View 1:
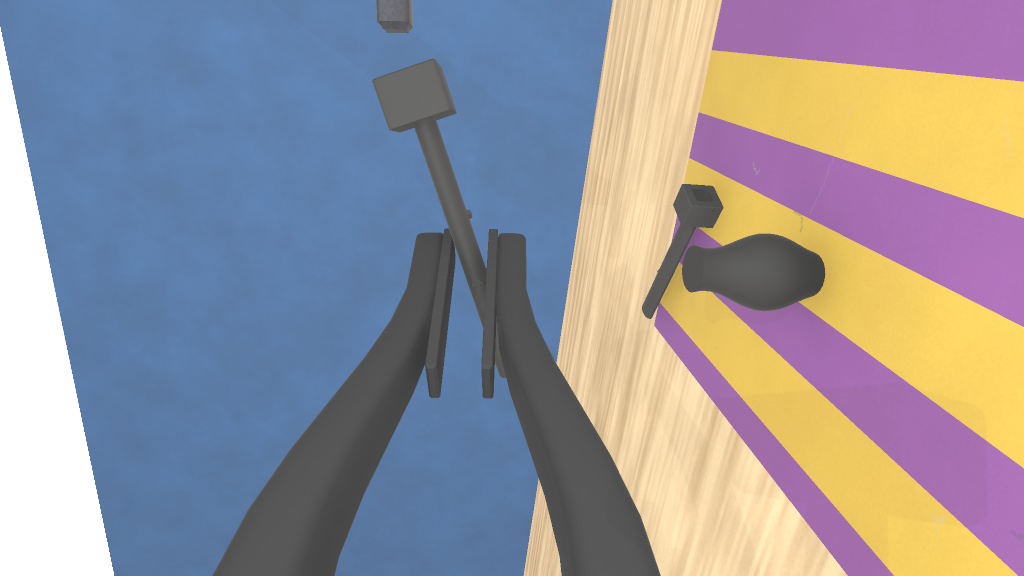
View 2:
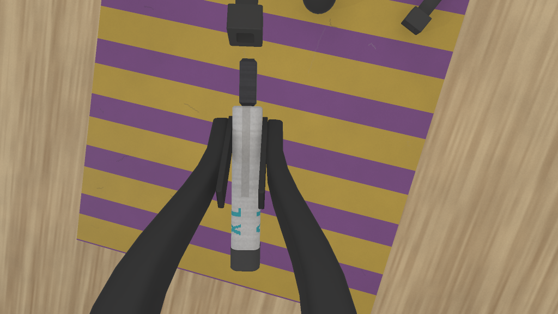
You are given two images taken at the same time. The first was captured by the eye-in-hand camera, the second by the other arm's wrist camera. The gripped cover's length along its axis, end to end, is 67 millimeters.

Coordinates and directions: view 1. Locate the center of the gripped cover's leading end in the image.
[408, 73]
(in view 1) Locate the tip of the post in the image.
[395, 31]
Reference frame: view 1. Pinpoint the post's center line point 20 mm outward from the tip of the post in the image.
[398, 132]
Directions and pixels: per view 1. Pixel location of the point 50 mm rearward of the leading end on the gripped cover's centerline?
[485, 300]
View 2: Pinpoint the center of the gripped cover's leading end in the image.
[245, 38]
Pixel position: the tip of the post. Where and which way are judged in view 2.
[248, 59]
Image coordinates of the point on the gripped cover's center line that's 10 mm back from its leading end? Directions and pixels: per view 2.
[246, 14]
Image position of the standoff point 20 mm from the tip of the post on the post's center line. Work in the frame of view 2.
[249, 4]
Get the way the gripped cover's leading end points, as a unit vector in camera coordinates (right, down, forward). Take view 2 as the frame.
[-0.02, 0.98, -0.20]
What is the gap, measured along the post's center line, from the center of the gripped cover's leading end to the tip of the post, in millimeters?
8.3 mm
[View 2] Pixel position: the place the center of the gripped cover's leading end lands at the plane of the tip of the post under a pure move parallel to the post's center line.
[244, 60]
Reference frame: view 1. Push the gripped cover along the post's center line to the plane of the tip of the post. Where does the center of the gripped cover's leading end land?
[407, 29]
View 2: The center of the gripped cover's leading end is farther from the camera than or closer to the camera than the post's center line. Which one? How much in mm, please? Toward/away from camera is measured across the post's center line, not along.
farther, 2.7 mm
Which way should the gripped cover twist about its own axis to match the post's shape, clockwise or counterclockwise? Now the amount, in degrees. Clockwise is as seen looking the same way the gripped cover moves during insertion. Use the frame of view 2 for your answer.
0°
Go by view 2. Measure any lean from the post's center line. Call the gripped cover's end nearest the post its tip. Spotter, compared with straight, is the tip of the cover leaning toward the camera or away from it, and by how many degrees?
Toward the camera, 18°
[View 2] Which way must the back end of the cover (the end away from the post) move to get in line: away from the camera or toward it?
Toward it
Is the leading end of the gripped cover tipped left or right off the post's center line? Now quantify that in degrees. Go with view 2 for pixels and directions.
left, 1°
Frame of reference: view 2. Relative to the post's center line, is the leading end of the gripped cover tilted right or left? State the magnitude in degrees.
left, 1°
